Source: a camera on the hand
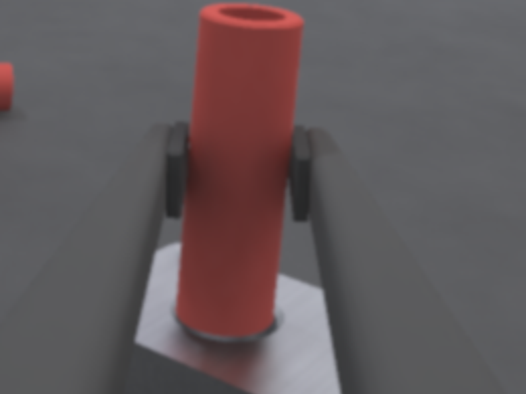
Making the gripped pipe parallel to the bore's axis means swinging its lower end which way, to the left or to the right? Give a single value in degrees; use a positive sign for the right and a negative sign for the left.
0

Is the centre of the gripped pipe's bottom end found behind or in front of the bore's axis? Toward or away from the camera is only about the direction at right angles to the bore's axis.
In front

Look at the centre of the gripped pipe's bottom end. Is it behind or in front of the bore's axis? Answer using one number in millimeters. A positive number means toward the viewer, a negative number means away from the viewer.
4.2

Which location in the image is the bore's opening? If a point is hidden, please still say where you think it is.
(227,311)

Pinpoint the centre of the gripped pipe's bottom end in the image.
(224,311)

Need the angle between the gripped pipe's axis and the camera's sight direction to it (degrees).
63°

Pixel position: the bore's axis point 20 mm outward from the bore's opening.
(237,207)

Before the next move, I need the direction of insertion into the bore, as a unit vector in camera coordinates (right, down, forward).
[-0.09, 0.98, 0.17]

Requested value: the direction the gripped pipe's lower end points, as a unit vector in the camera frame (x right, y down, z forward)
[-0.09, 0.98, 0.17]

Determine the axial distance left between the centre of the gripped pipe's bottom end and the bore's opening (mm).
2.2 mm

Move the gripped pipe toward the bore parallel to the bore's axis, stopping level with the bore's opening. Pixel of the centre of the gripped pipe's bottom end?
(223,323)
